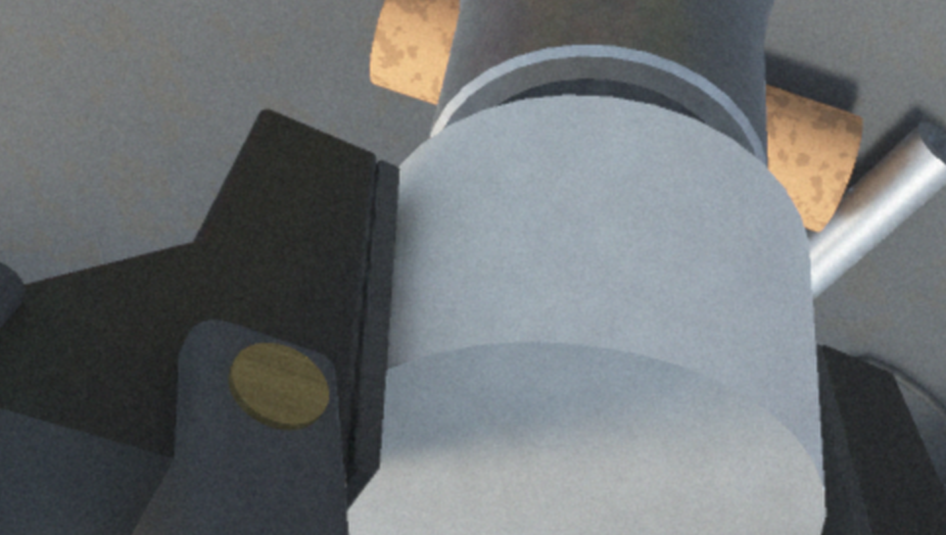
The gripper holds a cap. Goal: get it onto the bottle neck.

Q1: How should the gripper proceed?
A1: It's lined up and straight, so push it straight on.
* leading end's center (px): x=589, y=271
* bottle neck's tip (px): x=594, y=196
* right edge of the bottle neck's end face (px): x=759, y=212
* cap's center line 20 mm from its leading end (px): x=565, y=499
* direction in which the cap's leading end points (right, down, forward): [0.09, -0.77, 0.63]
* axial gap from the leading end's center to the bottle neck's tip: 8 mm
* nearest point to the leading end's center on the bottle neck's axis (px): x=587, y=271
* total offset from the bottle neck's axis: 0 mm
